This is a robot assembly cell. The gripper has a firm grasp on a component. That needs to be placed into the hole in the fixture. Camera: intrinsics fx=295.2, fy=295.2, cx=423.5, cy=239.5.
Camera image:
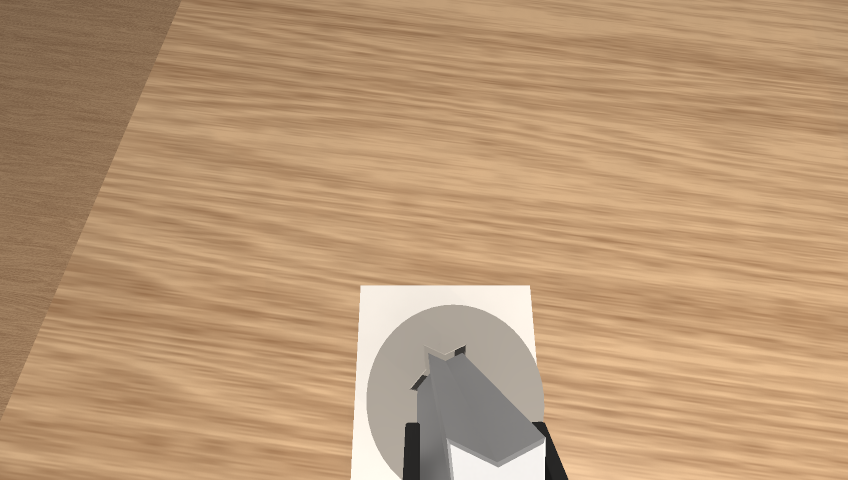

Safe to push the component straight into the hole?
Yes. It's lined up and straight, so push it straight in.
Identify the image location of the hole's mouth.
(445, 376)
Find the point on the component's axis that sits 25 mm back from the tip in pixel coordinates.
(449, 388)
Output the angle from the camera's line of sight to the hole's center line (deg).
12
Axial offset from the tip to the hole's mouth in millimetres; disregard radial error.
Unclear when looking along the axis: probably 0 to 17 mm. A side view would help.
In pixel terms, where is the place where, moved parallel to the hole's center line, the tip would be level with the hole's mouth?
(444, 376)
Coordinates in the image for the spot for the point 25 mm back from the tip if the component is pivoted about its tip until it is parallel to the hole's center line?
(449, 387)
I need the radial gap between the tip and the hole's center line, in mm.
0.4
